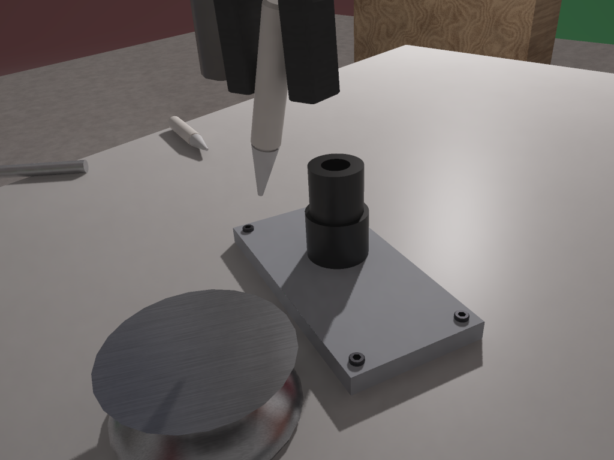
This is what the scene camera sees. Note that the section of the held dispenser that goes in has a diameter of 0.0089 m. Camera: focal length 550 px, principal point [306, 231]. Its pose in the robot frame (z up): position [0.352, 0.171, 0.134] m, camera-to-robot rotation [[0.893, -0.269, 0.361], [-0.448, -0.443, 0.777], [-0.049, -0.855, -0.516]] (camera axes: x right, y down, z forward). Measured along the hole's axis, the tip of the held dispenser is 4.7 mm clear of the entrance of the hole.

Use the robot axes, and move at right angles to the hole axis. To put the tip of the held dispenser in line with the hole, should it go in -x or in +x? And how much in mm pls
37.3 mm +x
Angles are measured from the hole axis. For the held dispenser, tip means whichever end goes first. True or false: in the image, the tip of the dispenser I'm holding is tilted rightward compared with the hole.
False
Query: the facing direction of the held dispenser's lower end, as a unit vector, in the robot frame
[-0.10, 0.21, -0.97]
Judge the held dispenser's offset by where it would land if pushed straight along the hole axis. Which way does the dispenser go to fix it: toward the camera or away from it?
Away from the camera, 30.4 mm.
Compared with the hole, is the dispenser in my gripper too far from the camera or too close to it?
It's too close to the camera.
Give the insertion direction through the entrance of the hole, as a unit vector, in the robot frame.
[0.00, 0.00, -1.00]
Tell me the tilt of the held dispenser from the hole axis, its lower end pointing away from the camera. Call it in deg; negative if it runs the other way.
9
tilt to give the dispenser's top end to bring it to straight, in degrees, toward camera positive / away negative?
-9°
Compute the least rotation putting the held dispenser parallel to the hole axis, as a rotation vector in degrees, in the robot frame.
[-12, -6, 0]
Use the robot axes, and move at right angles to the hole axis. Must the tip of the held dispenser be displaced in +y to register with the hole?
yes
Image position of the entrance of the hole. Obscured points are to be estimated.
[335, 164]
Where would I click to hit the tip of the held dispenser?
[260, 194]
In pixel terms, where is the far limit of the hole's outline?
[334, 158]
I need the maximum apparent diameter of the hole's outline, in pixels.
29
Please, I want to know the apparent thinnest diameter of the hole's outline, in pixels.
12
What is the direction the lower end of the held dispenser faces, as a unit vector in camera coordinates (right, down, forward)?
[-0.14, 0.76, 0.63]
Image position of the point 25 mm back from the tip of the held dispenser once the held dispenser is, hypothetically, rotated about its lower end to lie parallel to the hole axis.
[252, 121]
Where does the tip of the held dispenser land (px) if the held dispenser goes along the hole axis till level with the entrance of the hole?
[261, 207]
